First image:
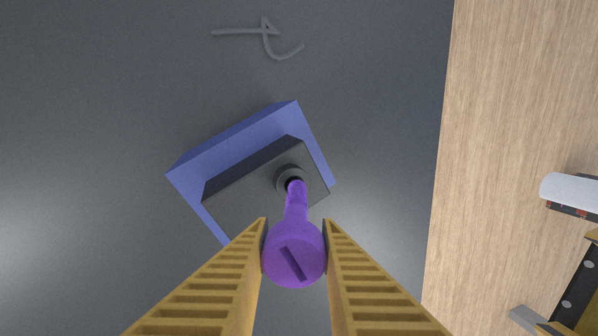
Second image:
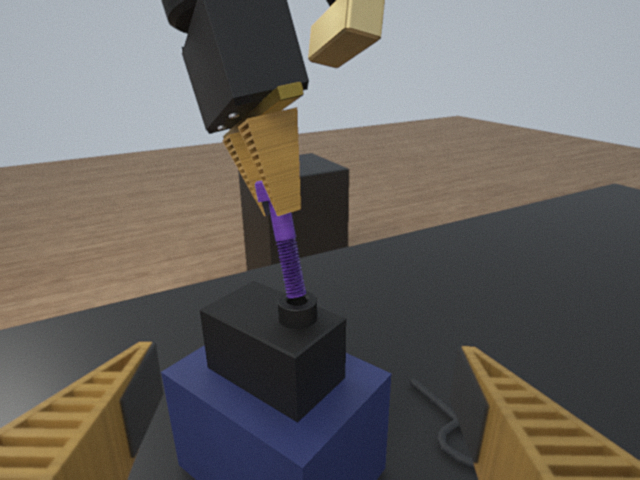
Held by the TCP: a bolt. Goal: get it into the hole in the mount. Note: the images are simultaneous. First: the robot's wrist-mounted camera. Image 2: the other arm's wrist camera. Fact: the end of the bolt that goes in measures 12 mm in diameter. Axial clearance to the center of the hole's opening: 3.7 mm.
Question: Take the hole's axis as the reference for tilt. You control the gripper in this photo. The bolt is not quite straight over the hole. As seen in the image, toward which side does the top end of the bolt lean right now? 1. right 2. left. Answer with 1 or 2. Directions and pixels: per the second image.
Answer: 2

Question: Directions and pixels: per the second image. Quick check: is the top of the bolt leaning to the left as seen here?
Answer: Yes.

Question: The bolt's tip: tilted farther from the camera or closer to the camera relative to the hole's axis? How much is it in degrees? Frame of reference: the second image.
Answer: 17° closer

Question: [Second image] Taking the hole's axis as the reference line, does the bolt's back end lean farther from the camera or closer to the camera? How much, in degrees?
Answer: 17° farther

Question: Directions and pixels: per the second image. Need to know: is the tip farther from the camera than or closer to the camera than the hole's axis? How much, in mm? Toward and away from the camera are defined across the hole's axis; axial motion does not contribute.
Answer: 1.0 mm closer
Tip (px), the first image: (297, 188)
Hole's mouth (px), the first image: (294, 185)
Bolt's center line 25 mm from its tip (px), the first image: (296, 205)
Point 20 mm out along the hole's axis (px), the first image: (304, 196)
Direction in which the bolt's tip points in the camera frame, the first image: [0.01, -0.29, 0.96]
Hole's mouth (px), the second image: (297, 299)
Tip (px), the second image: (296, 295)
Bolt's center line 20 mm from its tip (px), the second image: (290, 261)
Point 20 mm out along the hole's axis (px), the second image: (296, 269)
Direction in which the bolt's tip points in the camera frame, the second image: [0.18, 0.98, 0.13]
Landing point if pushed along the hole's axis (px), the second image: (296, 300)
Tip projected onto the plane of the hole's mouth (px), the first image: (295, 186)

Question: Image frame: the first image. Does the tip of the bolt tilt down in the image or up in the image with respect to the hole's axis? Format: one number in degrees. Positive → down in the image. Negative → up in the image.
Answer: -2

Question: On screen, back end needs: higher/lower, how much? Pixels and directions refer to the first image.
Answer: Higher, 2°
